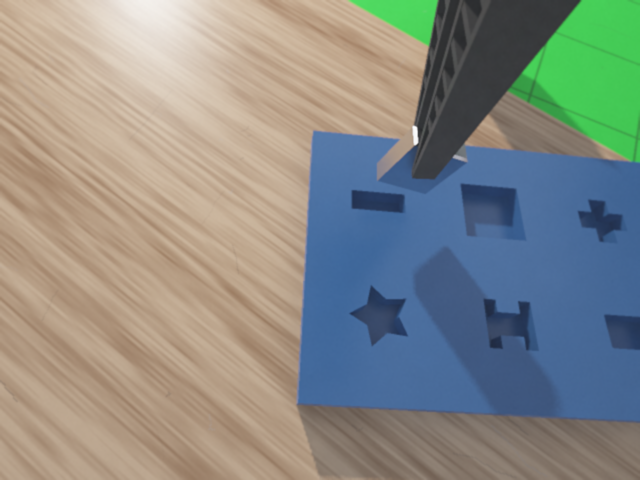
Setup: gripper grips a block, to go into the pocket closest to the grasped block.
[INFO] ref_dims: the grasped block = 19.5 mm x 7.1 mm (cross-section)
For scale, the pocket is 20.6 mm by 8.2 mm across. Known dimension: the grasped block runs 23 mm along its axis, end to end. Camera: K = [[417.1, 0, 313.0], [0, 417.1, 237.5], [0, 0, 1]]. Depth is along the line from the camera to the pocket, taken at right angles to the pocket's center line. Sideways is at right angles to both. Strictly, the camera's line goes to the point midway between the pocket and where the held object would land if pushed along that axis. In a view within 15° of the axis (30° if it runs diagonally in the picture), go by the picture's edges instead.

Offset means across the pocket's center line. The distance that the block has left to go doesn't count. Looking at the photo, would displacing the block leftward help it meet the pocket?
Yes

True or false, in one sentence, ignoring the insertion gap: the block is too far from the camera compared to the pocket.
True, it is too far from the camera.

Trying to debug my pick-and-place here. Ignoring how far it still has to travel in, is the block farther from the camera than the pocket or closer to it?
Farther

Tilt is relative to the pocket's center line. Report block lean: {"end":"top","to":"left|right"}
{"end":"top","to":"right"}
